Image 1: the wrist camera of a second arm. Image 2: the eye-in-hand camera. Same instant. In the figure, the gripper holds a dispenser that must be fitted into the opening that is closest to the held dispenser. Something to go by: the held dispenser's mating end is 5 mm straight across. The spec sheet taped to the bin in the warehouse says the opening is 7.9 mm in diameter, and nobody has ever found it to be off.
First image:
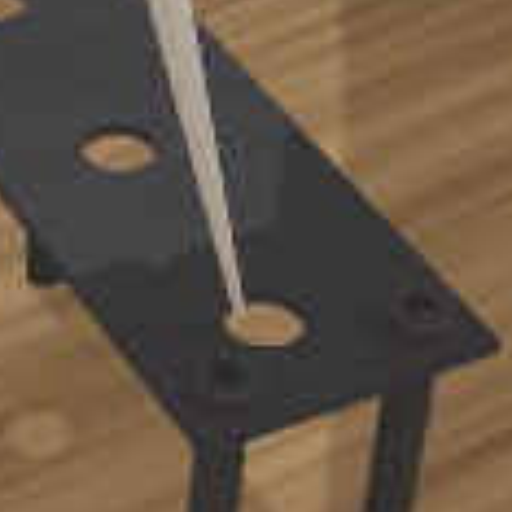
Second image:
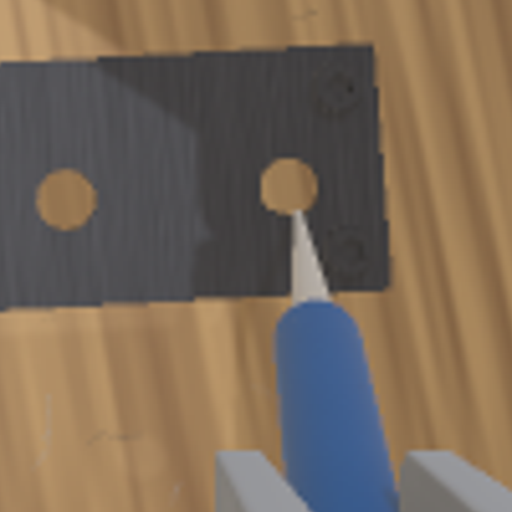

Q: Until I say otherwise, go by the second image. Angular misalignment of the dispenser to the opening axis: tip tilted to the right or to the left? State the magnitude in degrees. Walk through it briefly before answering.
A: Tip at (297, 212)
50 mm back along its center line: (315, 326)
If it were straight, that would be at (415, 242)
The difference has a component of 96.9 px to the left
At about 9.68 px/mm, that's 96.9 / 9.68 = 10.0 mm
Its back end leans asin(10.0 / 50) = 12° that way, so its tip points to the right
Final answer: Right, 12°
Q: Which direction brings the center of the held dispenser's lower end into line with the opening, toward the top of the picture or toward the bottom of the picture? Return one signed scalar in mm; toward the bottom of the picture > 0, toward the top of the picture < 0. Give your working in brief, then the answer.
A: Tip at (297, 212), opening at (290, 188)
Gap along the axis ≈ 2.1 mm
Pushed straight in, it lands at (293, 211)
Its miss has a component of 23.7 px toward the bottom of the picture
Scale that way ≈ 7.69 px/mm
Offset = 23.7 / 7.69 = 3.1 mm
Final answer: -3.1
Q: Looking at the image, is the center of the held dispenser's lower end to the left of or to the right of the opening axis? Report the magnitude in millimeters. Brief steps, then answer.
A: Tip at (297, 212), opening at (290, 188)
Gap along the axis ≈ 2.1 mm
Pushed straight in, it lands at (293, 211)
Its miss has a component of 3.0 px to the right
Scale that way ≈ 7.63 px/mm
Offset = 3.0 / 7.63 = 0.4 mm
Final answer: Right, 0.4 mm
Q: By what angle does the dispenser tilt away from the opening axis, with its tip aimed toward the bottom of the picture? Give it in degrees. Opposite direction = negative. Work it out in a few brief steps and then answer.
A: Tip at (297, 212)
50 mm back along its center line: (315, 326)
If it were straight, that would be at (415, 242)
The difference has a component of 85.7 px toward the bottom of the picture
At about 9.79 px/mm, that's 85.7 / 9.79 = 8.8 mm
Its back end leans asin(8.8 / 50) = 10° that way, so its tip points toward the top of the picture
Final answer: -10
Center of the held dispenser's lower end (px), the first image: (239, 312)
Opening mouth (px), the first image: (264, 318)
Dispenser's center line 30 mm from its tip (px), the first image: (179, 44)
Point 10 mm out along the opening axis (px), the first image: (273, 239)
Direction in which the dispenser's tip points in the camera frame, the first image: [0.26, 0.78, 0.57]
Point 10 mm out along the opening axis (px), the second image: (309, 192)
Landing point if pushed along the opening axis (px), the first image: (237, 329)
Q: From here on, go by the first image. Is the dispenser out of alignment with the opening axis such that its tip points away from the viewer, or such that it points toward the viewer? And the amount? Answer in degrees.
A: Toward, 5°
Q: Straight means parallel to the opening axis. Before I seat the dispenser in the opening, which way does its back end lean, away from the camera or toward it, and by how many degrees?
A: Away from the camera, by 5 degrees.
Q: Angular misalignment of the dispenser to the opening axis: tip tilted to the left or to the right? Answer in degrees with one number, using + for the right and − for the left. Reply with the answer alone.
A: 15
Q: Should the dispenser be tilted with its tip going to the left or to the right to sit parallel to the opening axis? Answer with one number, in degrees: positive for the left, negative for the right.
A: 15
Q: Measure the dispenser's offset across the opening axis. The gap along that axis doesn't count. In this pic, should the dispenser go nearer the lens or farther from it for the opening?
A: Farther
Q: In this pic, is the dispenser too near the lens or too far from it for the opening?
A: Too near
